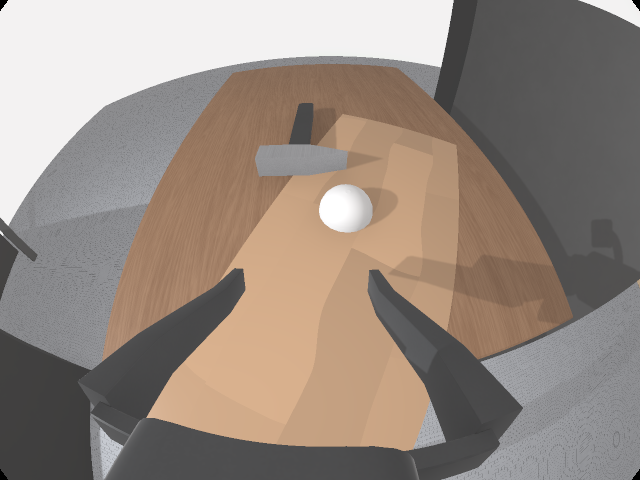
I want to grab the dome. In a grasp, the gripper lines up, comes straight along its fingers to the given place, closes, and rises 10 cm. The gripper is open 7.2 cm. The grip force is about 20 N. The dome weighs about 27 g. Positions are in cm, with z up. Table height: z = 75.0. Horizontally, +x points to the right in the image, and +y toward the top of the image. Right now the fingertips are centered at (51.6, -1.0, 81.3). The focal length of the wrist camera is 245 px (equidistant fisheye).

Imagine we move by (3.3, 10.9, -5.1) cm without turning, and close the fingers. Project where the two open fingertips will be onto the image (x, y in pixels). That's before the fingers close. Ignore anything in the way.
(309, 203) and (380, 204)

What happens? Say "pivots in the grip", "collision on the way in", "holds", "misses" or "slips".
holds
